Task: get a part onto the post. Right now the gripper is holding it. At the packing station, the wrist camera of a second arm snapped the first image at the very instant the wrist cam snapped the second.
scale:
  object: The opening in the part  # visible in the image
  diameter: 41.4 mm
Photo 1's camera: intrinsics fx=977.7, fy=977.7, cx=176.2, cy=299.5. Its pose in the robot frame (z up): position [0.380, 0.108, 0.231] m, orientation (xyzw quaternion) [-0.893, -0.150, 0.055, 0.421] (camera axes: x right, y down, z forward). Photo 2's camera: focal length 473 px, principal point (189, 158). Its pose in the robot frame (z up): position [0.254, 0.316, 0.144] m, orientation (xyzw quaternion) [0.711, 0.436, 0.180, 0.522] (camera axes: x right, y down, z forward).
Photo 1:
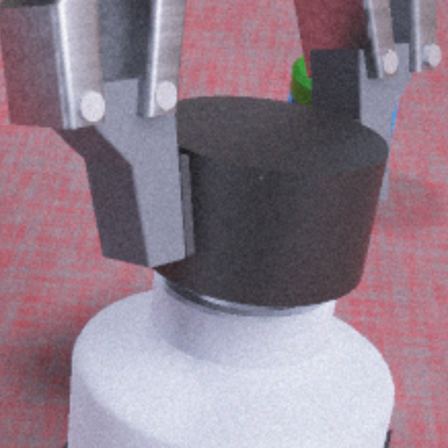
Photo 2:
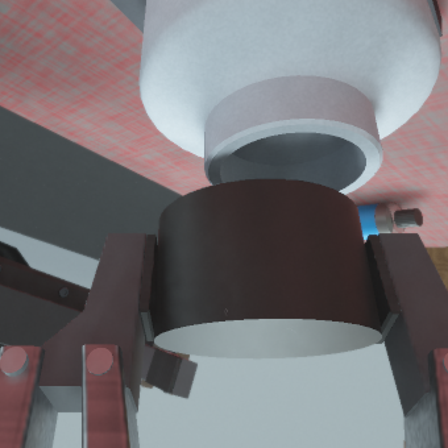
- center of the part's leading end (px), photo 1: (250, 255)
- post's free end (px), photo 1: (246, 274)
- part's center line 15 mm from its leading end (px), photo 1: (261, 185)
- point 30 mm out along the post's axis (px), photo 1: (265, 142)
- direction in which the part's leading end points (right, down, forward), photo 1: [-0.11, 0.88, 0.46]
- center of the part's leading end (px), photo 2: (256, 223)
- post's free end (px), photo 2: (291, 171)
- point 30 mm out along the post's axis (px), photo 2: (305, 305)
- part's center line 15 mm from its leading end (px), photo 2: (261, 288)
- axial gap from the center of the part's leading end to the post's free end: 9.6 mm
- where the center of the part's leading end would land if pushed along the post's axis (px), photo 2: (254, 186)
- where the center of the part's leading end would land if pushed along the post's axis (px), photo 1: (244, 297)
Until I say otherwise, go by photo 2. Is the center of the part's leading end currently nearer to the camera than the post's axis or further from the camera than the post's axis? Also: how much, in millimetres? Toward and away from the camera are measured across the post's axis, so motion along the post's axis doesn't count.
6.2 mm further
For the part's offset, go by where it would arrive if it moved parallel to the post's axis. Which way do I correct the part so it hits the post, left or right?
right
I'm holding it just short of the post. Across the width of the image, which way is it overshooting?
To the left.
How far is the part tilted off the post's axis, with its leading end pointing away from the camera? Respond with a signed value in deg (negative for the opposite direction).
0
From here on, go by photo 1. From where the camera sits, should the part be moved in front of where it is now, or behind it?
behind
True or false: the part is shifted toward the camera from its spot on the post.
True
